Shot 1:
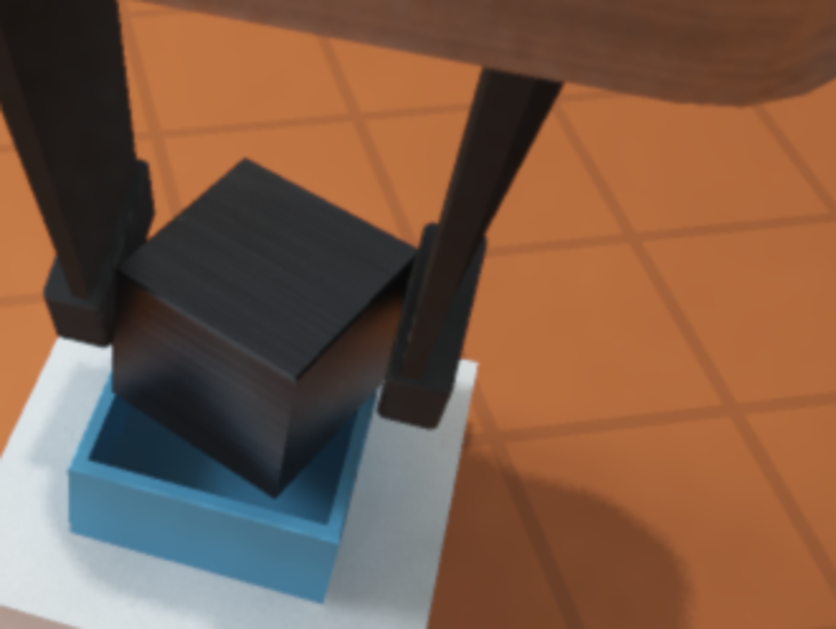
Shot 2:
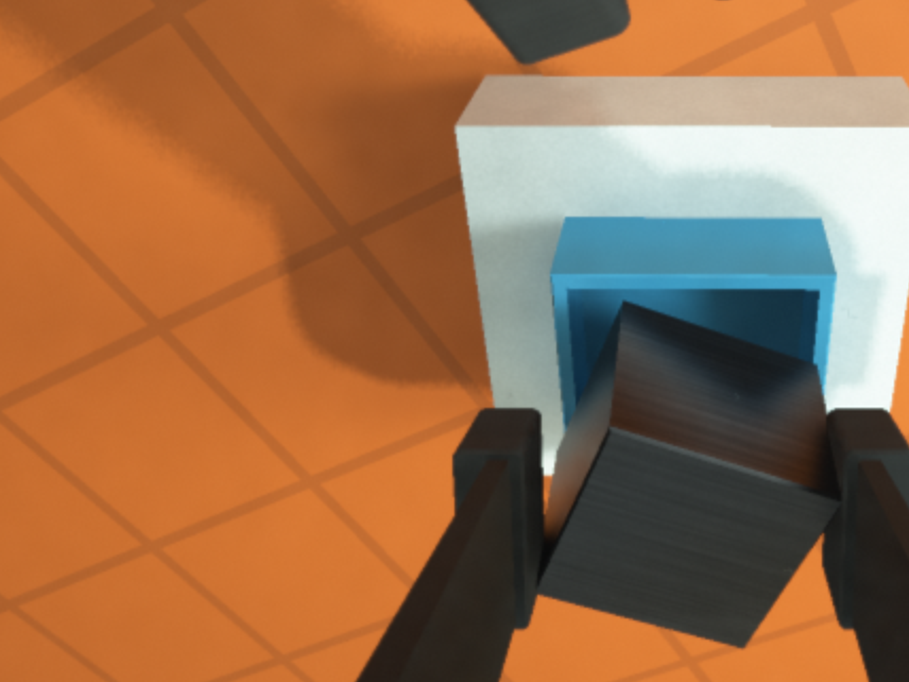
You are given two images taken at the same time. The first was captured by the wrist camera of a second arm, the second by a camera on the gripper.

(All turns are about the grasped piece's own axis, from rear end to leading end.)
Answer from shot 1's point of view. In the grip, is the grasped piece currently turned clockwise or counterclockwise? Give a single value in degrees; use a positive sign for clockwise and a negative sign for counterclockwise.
22

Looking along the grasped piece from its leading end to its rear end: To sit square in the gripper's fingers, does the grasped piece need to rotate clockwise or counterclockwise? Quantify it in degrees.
clockwise, 22°
